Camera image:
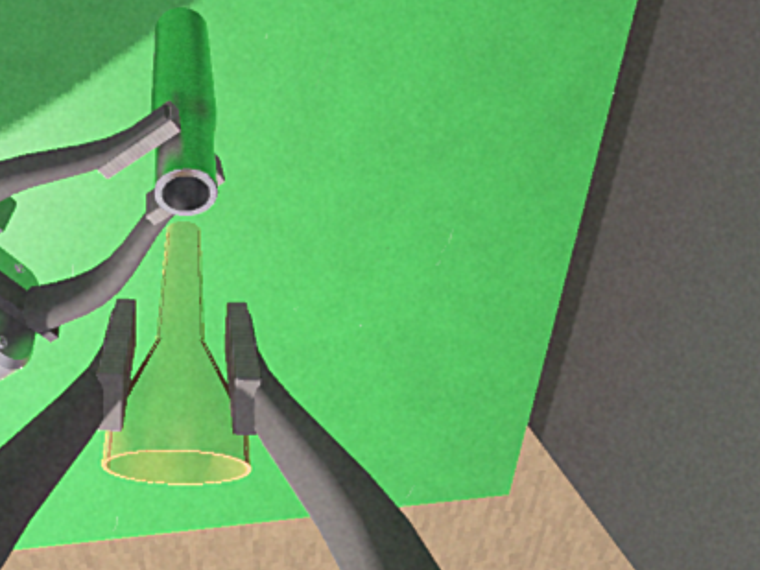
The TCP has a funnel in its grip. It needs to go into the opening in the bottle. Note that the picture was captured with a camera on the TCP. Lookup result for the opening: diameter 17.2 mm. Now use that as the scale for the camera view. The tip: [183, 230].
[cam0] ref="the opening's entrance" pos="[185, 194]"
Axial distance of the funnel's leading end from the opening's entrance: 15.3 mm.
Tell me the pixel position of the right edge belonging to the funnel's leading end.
[200, 231]
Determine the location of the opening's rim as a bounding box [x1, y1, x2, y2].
[161, 175, 210, 211]
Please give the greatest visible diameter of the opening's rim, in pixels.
49 px
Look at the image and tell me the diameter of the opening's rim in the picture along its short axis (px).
35 px
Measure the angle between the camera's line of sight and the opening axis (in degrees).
44 degrees
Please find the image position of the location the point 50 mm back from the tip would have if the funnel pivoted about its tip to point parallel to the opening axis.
[186, 375]
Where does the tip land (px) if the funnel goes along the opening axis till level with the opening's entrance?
[183, 198]
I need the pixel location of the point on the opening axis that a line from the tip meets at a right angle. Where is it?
[186, 226]
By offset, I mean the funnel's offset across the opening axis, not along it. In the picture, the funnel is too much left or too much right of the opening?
Too much left
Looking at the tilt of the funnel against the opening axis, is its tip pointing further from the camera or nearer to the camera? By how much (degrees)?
Nearer, 9 degrees
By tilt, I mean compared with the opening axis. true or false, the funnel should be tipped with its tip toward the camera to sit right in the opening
false
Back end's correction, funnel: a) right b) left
a
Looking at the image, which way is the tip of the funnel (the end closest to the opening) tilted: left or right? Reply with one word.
right
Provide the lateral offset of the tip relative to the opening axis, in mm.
2.2 mm
